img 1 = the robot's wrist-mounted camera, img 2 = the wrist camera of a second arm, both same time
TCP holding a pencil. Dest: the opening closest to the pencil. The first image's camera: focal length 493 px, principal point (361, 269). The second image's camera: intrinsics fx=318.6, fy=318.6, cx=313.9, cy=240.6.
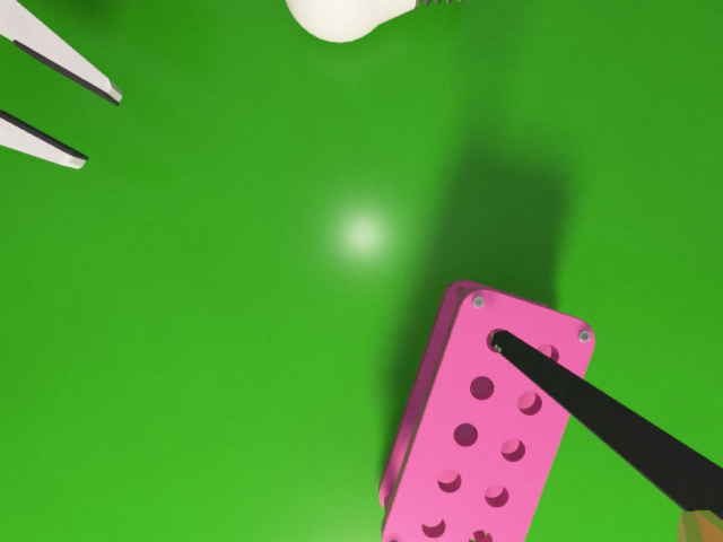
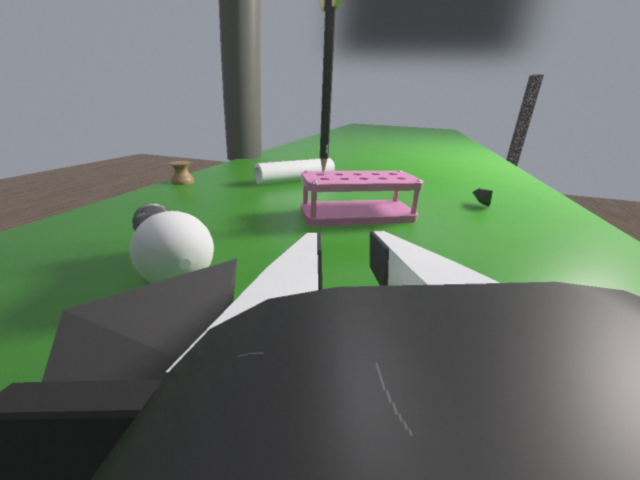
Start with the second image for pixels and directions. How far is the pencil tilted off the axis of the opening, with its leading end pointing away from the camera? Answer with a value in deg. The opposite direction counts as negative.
1
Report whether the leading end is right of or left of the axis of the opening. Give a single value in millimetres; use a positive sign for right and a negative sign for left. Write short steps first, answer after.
Leading end at (323, 174), opening at (324, 179)
Gap along the axis ≈ 5.0 mm
Pushed straight in, it lands at (323, 180)
Its miss has a component of 1.2 px left
Scale that way ≈ 1.14 px/mm
Offset = 1.2 / 1.14 = 1.1 mm
Answer: -1.1
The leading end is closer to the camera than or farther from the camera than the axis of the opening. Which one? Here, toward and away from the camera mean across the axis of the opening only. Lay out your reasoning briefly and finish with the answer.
The second image: leading end at (323, 174), opening at (324, 179)
The first image: leading end at (491, 333), opening at (498, 340)
Let g be the gap along the axis, d the offset away from the second image's camera, and s the offset to the right in the second image
s ≈ -1.1 mm
In the second image it looks 3.7 mm out along the axis: 0.98 g + 0.22 d = 3.7
In the first image it looks -3.3 mm out along the axis: 0.33 g + 0.94 d + 0.1 s = -3.3
Solving: g = 4.9 mm, d = -5.1 mm
Answer: closer
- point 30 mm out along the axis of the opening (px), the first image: (525, 361)
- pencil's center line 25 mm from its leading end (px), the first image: (512, 349)
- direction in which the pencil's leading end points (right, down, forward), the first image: [0.01, -0.06, 1.00]
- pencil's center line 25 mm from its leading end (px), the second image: (324, 144)
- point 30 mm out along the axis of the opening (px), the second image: (326, 144)
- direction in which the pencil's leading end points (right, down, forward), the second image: [-0.03, 0.91, 0.42]
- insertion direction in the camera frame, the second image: [-0.04, 0.91, 0.40]
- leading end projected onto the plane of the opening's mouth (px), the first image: (488, 330)
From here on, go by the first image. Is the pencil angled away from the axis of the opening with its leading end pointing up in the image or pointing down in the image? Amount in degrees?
1 degree down
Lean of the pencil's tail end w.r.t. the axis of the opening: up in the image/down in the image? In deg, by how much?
1 degree up
